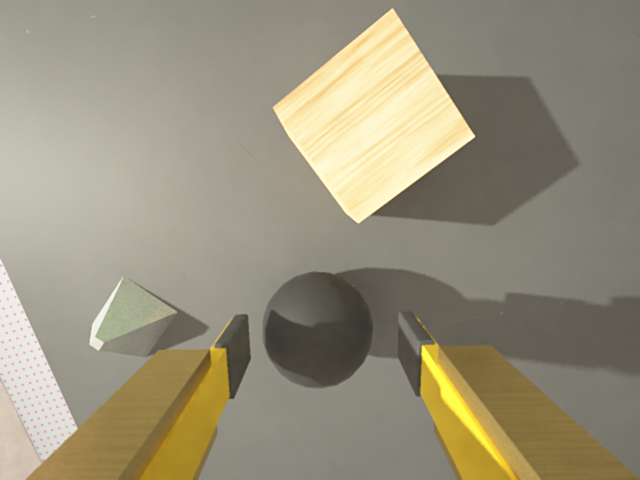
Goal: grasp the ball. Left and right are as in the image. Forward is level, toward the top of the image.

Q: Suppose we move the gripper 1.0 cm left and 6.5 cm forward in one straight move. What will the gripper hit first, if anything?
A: The cube

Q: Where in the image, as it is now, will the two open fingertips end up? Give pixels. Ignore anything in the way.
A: [216, 178] and [379, 175]

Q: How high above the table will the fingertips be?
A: 4.6 cm
